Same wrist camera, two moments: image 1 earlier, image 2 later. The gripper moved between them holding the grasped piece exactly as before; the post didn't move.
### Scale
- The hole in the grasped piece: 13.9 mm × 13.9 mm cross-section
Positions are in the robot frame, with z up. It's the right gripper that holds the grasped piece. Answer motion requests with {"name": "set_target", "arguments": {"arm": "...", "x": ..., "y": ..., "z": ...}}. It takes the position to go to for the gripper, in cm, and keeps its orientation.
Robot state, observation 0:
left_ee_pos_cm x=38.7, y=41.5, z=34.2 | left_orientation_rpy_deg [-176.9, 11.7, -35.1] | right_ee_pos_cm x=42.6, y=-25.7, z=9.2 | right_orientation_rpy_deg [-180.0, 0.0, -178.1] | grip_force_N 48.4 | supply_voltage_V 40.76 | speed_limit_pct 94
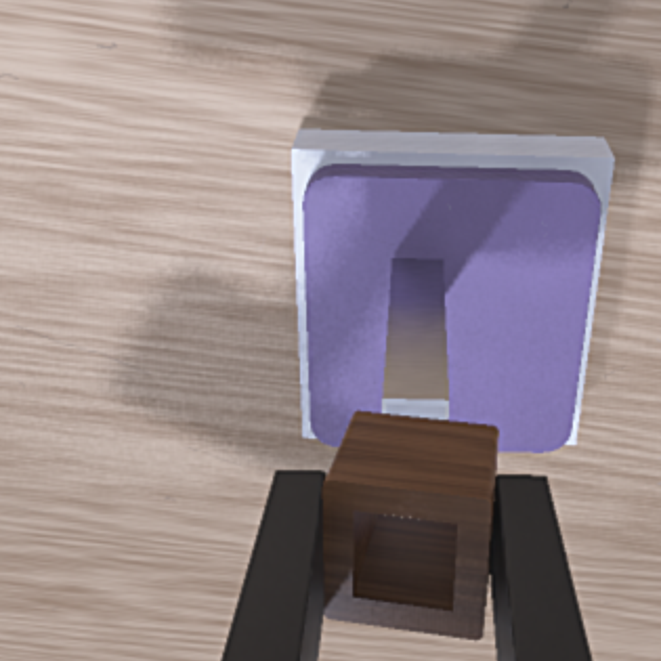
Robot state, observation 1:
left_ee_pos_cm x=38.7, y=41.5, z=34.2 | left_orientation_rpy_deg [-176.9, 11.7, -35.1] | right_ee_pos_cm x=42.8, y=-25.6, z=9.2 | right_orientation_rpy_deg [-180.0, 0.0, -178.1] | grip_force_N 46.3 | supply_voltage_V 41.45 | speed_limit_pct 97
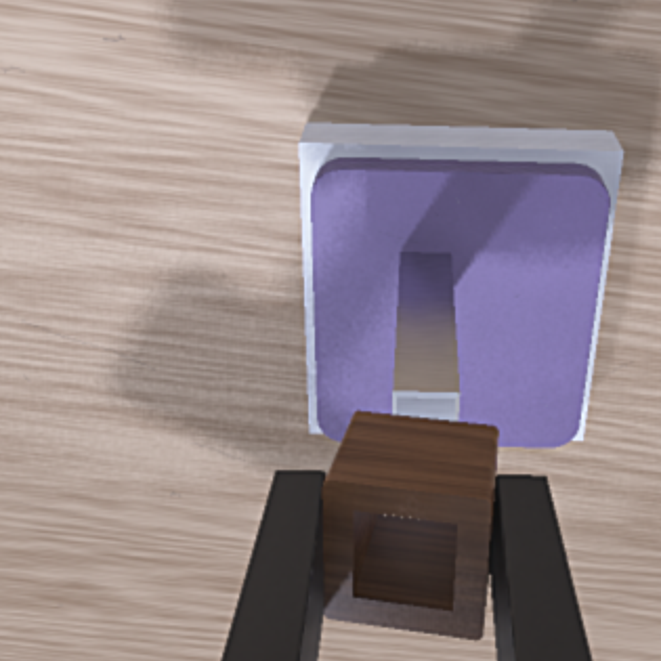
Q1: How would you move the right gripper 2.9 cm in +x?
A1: {"name": "set_target", "arguments": {"arm": "right", "x": 45.7, "y": -25.6, "z": 9.2}}
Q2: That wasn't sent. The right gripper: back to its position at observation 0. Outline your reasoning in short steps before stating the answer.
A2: Now at x=42.8, y=-25.6, z=9.2
Move by x=-0.2, y=-0.1, z=0.0
x: 42.8 - 0.2 = 42.6
y: -25.6 - 0.1 = -25.7
z: 9.2 + 0.0 = 9.2
Answer: {"name": "set_target", "arguments": {"arm": "right", "x": 42.6, "y": -25.7, "z": 9.2}}
